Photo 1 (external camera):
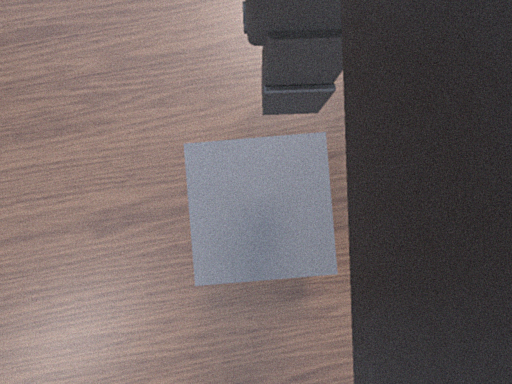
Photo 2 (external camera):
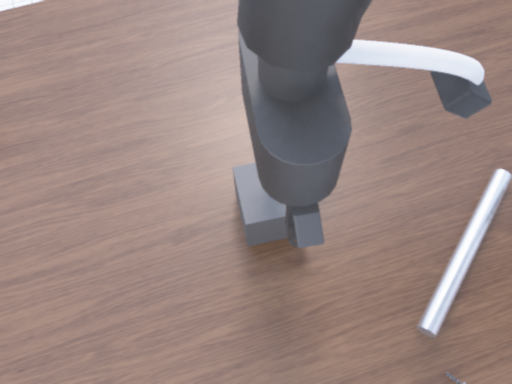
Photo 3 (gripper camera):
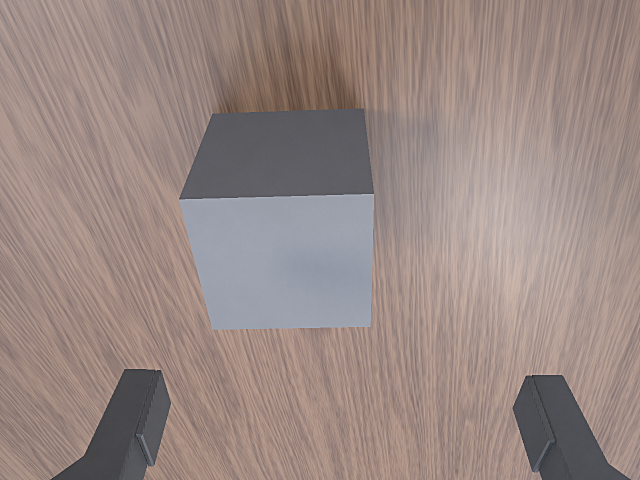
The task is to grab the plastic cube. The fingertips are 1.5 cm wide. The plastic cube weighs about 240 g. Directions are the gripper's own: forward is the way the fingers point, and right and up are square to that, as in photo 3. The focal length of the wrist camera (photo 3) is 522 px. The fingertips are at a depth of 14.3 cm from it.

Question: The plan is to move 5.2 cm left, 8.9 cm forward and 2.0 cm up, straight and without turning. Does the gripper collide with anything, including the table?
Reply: Yes

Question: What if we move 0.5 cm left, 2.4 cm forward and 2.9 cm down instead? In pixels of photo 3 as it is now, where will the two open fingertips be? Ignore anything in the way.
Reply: (183, 376) and (461, 380)

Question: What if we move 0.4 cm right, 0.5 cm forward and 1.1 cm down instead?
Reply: (191, 394) and (518, 399)
